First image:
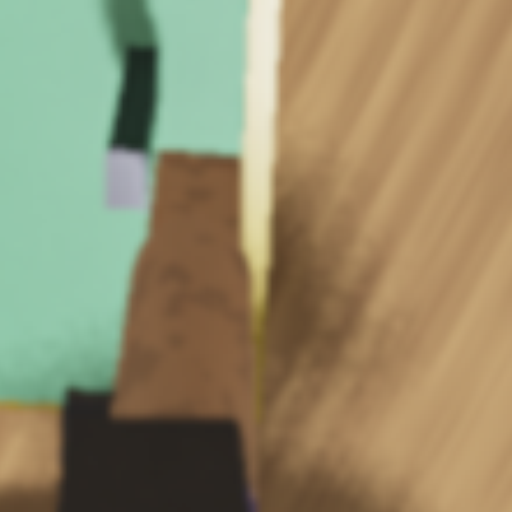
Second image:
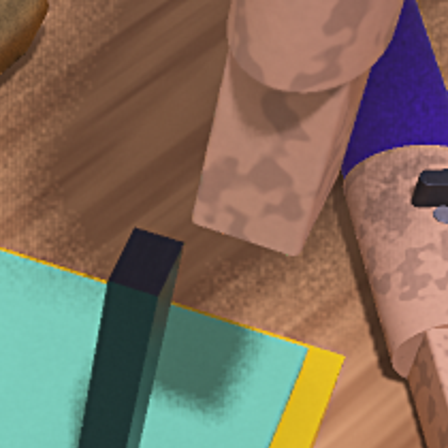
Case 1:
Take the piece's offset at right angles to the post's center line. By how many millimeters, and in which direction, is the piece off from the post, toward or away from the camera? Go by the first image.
3 mm toward the camera
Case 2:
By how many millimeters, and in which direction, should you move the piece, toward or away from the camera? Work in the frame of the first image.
3 mm away from the camera
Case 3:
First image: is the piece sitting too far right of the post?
yes
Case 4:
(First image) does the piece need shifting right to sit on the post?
no
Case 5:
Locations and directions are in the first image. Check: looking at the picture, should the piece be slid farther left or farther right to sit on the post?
Farther left
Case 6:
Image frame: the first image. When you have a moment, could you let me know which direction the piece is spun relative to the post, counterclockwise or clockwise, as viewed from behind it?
Clockwise
